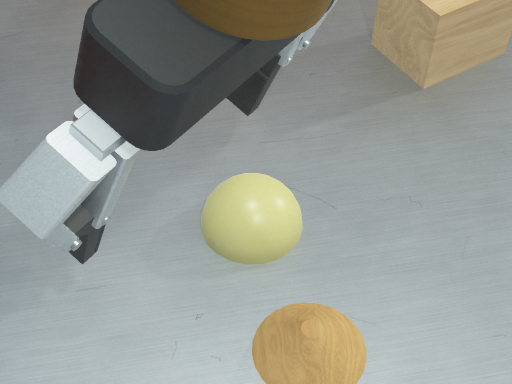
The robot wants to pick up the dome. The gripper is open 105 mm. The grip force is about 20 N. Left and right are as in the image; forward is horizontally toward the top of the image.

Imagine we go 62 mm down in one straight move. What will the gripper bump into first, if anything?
The dome
